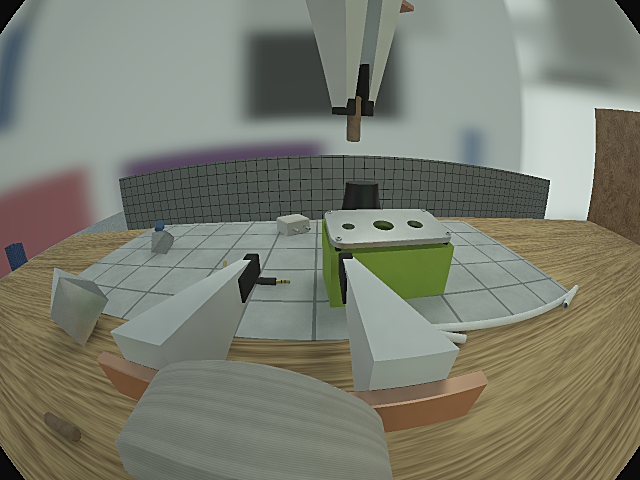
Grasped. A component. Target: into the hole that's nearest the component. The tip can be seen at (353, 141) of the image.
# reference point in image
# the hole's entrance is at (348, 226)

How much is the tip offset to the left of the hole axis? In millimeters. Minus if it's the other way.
0.0

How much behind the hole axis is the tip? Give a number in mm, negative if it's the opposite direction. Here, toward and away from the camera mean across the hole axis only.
0.0

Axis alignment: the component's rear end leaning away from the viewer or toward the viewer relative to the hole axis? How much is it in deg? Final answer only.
away, 5.0°
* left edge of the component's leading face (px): (348, 141)
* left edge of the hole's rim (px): (341, 226)
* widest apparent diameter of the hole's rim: 13 px
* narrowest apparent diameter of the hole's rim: 6 px
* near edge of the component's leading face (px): (353, 141)
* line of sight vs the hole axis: 62.5°
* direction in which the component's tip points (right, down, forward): [-0.01, 0.90, 0.44]
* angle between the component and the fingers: 5.0°
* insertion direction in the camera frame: [-0.01, 0.86, 0.52]
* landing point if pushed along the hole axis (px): (348, 226)
